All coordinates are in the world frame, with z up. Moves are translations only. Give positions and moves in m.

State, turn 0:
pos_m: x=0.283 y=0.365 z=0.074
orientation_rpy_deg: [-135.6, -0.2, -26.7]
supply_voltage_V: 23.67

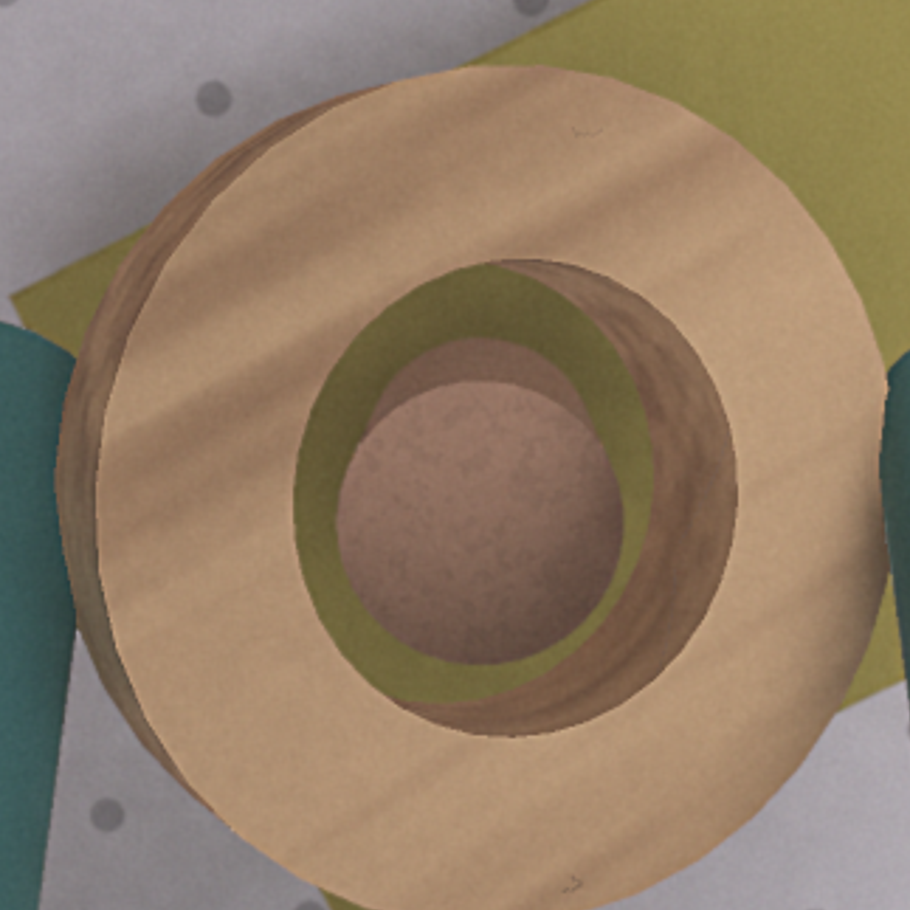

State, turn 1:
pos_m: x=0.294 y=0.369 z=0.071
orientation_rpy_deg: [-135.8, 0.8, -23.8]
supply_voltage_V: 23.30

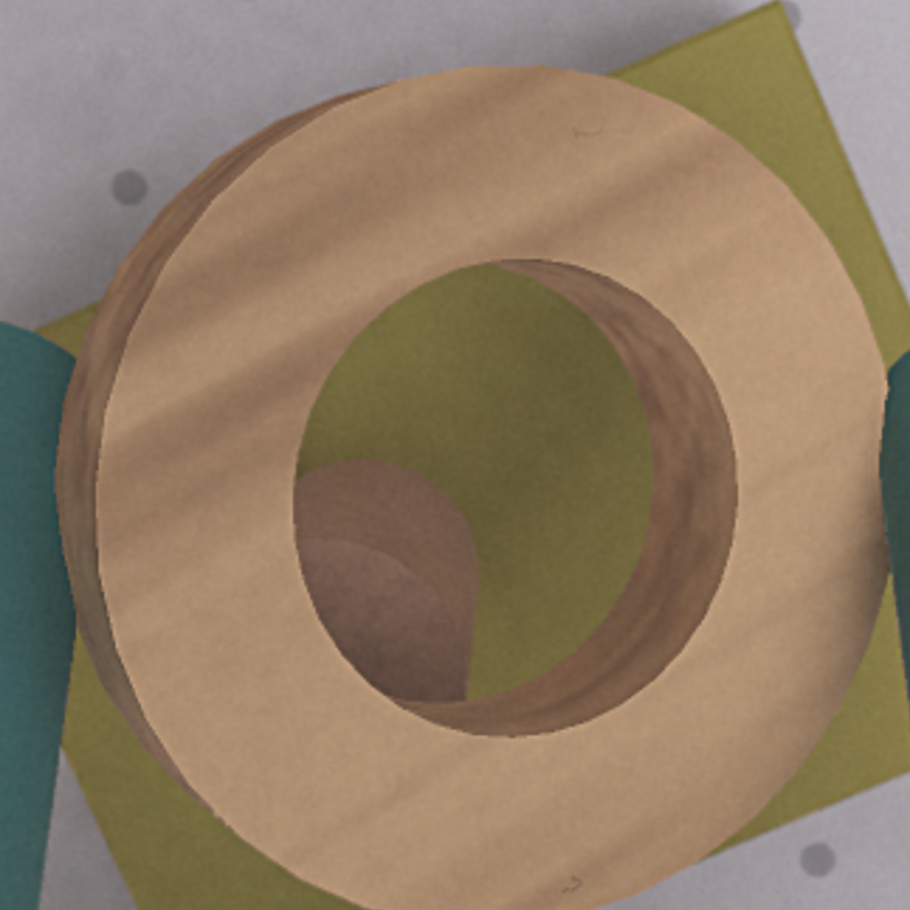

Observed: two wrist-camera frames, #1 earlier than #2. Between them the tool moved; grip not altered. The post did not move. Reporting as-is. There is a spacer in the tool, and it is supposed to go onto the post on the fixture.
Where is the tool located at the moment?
x=0.294 y=0.369 z=0.071

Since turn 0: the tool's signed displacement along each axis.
x=0.011 y=0.004 z=-0.003
